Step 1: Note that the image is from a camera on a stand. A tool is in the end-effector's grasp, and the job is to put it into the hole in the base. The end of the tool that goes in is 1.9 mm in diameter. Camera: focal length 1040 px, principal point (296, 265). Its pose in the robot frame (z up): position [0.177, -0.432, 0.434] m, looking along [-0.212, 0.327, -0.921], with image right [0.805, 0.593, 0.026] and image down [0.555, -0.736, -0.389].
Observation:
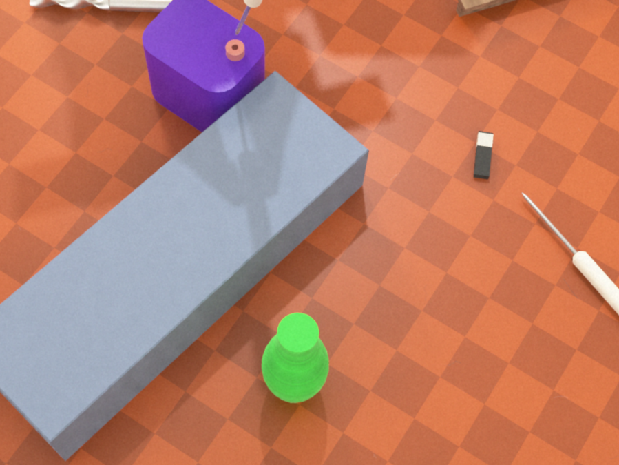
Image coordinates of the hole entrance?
(235, 46)

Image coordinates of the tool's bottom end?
(236, 34)

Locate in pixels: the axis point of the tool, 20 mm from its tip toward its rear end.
(244, 17)

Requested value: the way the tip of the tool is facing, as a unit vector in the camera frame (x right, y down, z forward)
[-0.22, 0.14, 0.96]

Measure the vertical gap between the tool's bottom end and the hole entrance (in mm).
9

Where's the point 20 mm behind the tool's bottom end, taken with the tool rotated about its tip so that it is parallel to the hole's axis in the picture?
(234, 6)

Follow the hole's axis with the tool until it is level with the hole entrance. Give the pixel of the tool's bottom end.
(236, 46)

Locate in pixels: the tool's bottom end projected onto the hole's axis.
(234, 35)

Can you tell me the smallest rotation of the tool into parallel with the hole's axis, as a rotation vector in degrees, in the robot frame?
[-5, -18, 0]

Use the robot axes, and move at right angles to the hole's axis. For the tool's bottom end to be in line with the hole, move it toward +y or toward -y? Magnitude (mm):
1 mm -y

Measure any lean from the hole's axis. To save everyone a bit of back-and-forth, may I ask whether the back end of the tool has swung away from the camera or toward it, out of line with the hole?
Toward

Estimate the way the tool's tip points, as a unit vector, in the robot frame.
[-0.30, 0.08, -0.95]

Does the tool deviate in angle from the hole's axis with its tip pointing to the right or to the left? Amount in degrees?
10 deg left

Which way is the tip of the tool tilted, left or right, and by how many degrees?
Left, 10 degrees

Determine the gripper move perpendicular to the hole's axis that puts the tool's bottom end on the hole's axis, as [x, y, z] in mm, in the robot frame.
[-0.5, -0.6, 0.0]
